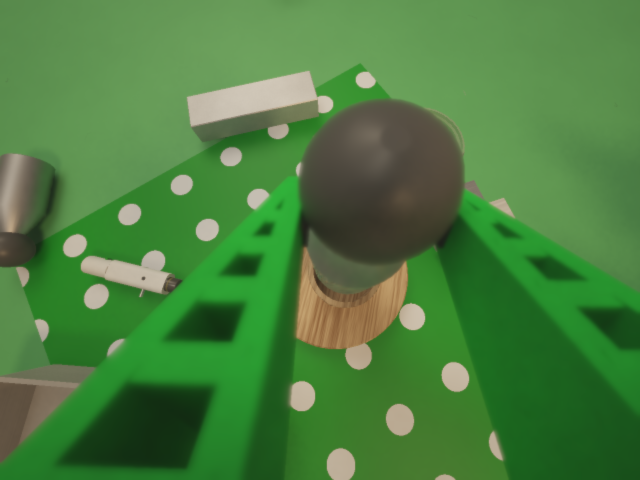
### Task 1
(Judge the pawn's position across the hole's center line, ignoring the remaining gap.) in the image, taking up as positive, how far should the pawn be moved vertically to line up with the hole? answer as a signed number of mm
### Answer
-0.8 mm

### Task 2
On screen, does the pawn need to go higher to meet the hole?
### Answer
No
